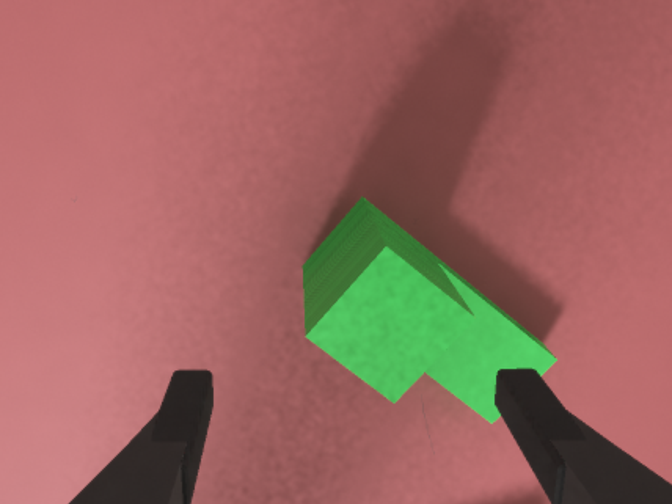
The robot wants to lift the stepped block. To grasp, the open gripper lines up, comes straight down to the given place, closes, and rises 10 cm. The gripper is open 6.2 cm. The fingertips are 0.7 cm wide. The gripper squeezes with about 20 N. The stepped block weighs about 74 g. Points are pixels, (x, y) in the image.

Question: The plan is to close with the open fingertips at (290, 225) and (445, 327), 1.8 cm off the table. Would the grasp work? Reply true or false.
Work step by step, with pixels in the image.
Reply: Way in: clear.
The fingers overlap it by 4.1 cm from their tips.
Width at the pads: 3.1 cm
Once gripped, the pads press on it about 5° from head-on.
Weight: about 74 g
Center of mass: (402, 303), 1.2 cm horizontally from the middle of where it's gripped
The pads can hold that.
Answer: true
